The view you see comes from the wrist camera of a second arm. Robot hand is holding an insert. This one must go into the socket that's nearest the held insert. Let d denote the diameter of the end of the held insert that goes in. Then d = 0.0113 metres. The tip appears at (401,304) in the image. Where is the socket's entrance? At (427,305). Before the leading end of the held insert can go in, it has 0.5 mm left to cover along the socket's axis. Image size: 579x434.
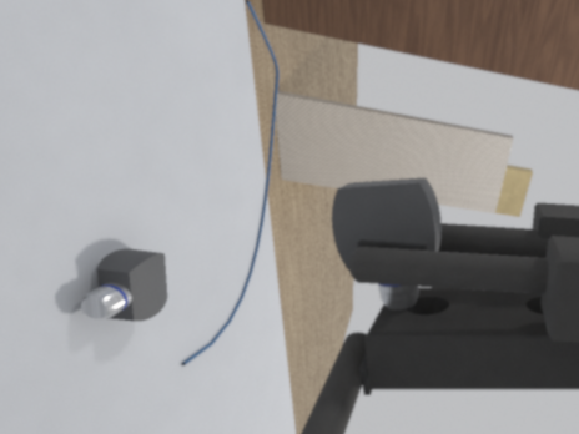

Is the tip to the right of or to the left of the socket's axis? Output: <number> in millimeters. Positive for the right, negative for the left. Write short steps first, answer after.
Tip at (401,304), socket at (427,305)
Gap along the axis ≈ 0.5 mm
Pushed straight in, it lands at (401,305)
Its miss has a component of 26.1 px to the left
Scale that way ≈ 3.44 px/mm
Offset = 26.1 / 3.44 = 7.6 mm
Final answer: -7.6
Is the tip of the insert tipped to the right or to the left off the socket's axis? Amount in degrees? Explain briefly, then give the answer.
Tip at (401,304)
30 mm back along its center line: (386,202)
If it were straight, that would be at (393,203)
The difference has a component of 6.9 px to the left
At about 3.77 px/mm, that's 6.9 / 3.77 = 1.8 mm
Its rear end leans asin(1.8 / 30) = 3° that way, so its tip points to the right
Final answer: right, 3 deg
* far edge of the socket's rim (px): (426,296)
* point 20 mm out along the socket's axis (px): (423,240)
